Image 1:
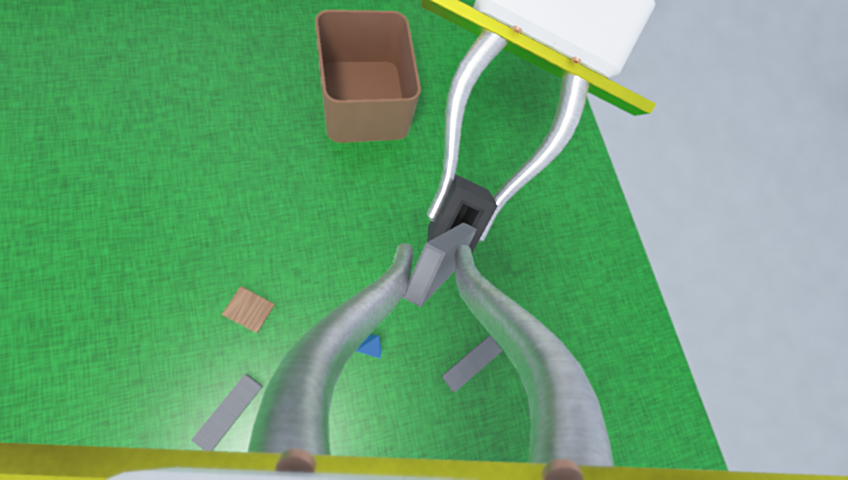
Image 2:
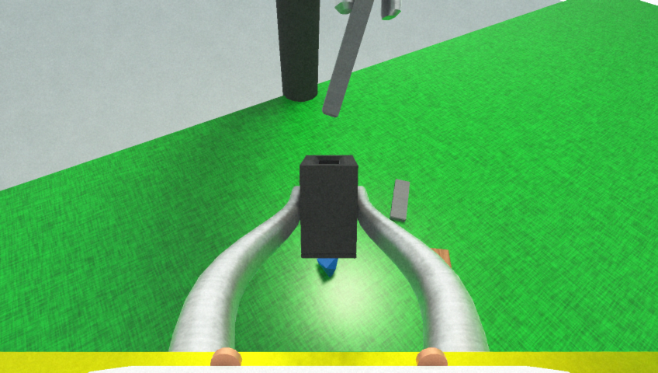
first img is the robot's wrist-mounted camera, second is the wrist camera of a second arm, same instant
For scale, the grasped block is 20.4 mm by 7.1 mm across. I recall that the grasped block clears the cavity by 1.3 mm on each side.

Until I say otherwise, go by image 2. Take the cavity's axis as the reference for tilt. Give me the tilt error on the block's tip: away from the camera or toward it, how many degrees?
Away from the camera, 3.9°

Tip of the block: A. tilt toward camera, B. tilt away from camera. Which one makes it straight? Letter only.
A

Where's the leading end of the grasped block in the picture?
(328, 114)

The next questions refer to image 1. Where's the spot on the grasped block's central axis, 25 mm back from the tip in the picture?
(450, 253)

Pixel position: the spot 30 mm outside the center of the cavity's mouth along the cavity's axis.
(465, 246)

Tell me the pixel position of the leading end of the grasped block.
(461, 244)

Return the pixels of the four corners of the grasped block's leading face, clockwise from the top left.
(464, 225), (474, 229), (458, 263), (449, 258)

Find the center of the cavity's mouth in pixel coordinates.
(461, 227)

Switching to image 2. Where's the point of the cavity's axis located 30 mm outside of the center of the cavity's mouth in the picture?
(329, 91)

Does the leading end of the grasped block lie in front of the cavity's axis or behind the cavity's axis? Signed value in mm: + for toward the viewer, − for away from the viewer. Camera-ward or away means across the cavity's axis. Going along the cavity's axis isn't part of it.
-2.7

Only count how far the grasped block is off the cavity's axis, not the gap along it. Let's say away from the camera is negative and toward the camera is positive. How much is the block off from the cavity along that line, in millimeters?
-2.7 mm

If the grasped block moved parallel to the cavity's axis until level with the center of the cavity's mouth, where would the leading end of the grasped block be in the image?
(328, 158)

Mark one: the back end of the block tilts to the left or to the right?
right

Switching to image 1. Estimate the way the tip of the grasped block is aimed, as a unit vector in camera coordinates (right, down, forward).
[0.27, -0.14, 0.95]

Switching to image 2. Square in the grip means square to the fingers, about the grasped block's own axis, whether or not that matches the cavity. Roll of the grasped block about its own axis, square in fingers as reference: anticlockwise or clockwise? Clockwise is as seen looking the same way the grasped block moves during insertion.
Clockwise

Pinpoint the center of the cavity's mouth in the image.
(329, 159)

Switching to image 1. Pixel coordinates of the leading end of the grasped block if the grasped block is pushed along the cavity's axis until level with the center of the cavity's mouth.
(459, 231)

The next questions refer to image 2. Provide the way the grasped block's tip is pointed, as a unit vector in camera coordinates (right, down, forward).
[-0.30, 0.92, 0.27]
